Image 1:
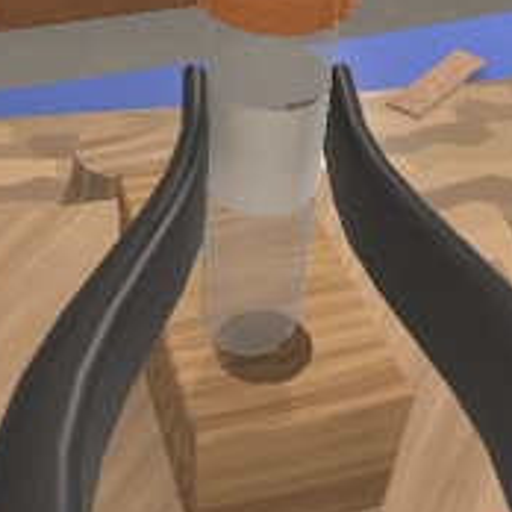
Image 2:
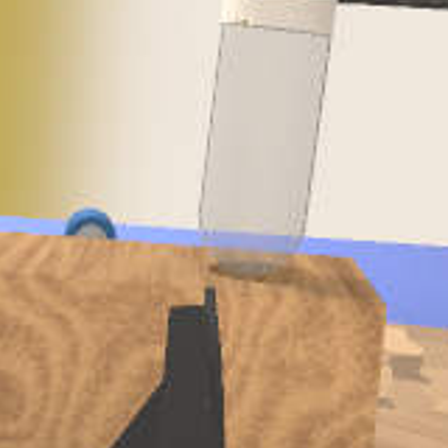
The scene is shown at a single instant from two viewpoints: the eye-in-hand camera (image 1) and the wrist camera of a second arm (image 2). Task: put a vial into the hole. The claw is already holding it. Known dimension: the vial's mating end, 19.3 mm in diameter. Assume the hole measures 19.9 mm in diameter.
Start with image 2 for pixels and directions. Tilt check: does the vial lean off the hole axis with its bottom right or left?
Left
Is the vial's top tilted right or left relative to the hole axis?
Right
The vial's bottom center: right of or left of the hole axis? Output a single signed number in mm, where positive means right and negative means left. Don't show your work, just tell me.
-3.2
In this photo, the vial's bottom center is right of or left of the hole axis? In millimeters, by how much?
3.2 mm left
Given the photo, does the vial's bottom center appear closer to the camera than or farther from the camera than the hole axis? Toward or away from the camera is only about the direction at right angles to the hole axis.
Closer
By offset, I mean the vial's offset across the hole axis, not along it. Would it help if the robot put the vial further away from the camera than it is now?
Yes
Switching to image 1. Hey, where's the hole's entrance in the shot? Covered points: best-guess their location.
(262, 346)
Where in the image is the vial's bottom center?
(247, 335)
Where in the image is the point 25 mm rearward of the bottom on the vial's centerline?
(254, 251)
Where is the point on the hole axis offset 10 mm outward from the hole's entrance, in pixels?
(265, 312)
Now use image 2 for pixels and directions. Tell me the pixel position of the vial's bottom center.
(244, 272)
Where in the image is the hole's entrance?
(262, 272)
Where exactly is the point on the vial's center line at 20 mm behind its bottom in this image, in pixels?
(259, 161)
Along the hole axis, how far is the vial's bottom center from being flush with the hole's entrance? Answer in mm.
0.2 mm
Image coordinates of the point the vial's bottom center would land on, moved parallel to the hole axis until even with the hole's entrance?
(244, 273)
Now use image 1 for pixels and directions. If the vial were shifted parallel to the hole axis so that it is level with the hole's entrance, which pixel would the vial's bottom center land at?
(246, 336)
